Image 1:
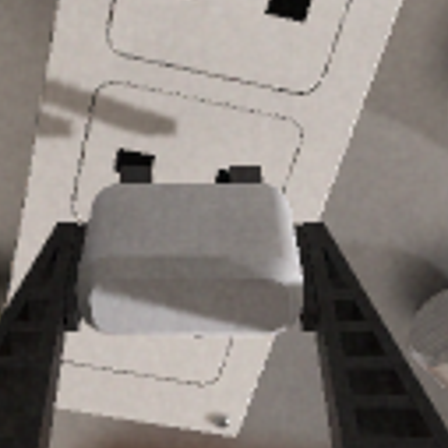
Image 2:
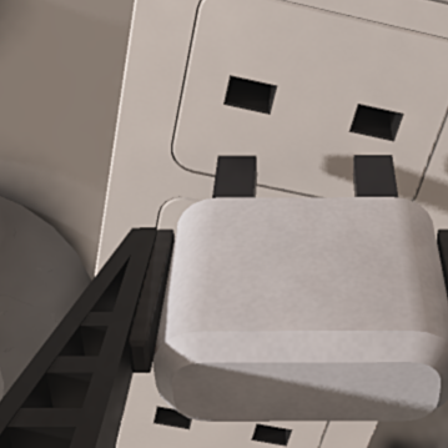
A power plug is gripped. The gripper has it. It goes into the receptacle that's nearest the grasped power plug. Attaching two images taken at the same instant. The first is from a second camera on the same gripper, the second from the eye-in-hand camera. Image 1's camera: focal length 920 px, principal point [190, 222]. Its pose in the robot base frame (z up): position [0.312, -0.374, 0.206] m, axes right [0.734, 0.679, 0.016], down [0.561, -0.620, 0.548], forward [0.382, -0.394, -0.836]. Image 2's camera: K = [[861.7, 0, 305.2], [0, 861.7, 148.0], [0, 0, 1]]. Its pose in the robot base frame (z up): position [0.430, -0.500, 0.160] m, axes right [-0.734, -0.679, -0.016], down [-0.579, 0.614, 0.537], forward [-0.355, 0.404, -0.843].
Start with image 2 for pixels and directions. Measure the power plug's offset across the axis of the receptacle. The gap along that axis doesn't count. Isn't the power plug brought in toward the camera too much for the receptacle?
No
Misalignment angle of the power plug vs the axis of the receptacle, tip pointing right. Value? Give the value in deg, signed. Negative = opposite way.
-1
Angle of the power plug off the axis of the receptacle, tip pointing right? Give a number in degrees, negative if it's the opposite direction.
-1
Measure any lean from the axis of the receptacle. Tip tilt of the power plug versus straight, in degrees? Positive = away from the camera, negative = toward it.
-3°
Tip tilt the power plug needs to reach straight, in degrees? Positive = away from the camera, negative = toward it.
+3°
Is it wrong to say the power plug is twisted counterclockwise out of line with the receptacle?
No
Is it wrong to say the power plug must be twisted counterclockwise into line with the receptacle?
Yes
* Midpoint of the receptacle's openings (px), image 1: [184, 173]
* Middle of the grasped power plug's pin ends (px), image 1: [190, 173]
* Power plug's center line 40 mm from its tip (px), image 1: [190, 283]
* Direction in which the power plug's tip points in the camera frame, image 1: [0.00, -0.50, 0.86]
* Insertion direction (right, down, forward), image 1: [-0.02, -0.55, 0.84]
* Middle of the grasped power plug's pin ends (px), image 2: [305, 163]
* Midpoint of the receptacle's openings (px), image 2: [313, 109]
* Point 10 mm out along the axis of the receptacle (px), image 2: [313, 140]
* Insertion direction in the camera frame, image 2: [0.02, -0.54, 0.84]
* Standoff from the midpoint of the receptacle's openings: 8.9 mm
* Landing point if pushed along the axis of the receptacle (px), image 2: [305, 134]
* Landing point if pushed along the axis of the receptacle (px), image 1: [190, 152]
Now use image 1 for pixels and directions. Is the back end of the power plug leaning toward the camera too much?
Yes
